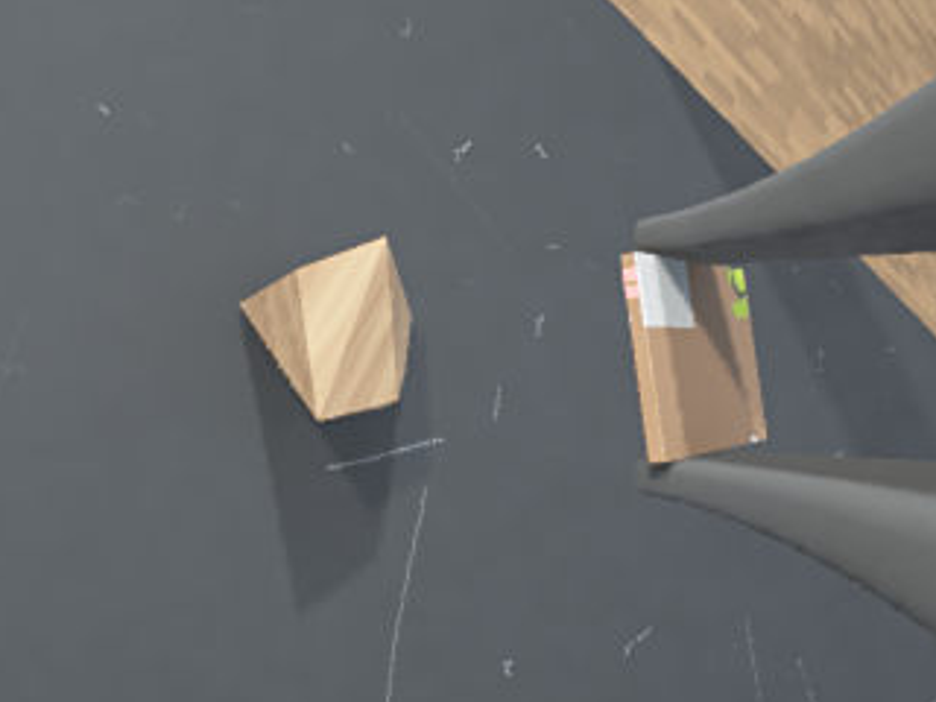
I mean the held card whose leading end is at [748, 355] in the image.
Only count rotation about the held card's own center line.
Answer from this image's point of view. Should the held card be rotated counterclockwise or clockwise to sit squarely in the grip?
clockwise

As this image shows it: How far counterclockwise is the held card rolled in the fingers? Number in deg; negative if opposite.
+8

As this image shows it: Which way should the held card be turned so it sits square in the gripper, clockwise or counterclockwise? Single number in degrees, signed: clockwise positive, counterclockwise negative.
+8
